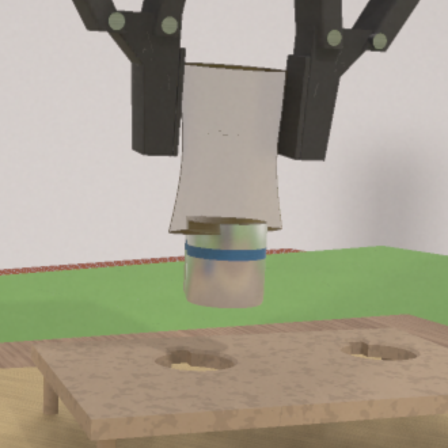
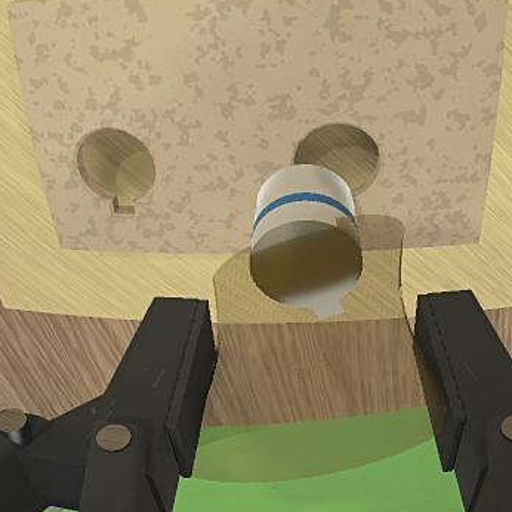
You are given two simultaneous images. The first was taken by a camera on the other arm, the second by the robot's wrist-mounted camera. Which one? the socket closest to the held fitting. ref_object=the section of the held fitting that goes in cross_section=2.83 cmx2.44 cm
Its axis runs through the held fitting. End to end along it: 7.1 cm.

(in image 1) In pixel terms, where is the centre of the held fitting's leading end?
(224, 301)
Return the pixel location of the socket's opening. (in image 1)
(194, 359)
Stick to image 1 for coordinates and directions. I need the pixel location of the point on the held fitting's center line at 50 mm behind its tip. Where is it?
(231, 138)
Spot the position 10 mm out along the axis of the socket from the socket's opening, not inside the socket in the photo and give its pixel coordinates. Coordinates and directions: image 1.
(195, 328)
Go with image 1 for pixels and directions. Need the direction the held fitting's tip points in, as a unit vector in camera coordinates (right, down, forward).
[-0.03, 0.99, 0.16]
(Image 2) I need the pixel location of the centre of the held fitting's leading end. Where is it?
(304, 204)
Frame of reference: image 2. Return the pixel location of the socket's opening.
(337, 165)
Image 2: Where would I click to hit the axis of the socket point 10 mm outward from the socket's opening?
(340, 183)
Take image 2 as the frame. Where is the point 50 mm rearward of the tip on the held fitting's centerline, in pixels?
(307, 352)
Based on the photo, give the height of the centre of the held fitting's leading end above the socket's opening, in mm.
18 mm
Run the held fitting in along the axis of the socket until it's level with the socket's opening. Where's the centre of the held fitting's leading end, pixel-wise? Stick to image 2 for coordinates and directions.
(304, 170)
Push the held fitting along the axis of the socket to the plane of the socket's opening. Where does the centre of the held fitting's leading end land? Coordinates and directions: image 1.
(221, 357)
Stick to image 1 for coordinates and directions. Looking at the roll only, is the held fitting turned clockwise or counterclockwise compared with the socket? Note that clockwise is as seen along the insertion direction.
Counterclockwise
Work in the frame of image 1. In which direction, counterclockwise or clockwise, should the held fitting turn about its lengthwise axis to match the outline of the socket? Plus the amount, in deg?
Clockwise, 20 deg
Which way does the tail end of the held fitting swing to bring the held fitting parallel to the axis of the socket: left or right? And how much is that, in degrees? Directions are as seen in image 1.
0 deg
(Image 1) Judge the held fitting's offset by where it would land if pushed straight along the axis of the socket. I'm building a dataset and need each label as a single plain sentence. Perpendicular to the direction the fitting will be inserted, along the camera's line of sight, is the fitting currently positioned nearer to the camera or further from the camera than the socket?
It is positioned further from the camera.
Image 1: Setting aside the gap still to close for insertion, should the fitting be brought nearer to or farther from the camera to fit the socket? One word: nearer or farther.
nearer
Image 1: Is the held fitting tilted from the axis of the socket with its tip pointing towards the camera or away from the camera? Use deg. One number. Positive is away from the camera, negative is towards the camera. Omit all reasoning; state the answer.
0
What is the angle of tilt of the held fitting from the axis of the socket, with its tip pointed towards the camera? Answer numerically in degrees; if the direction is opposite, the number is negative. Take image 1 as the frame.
0
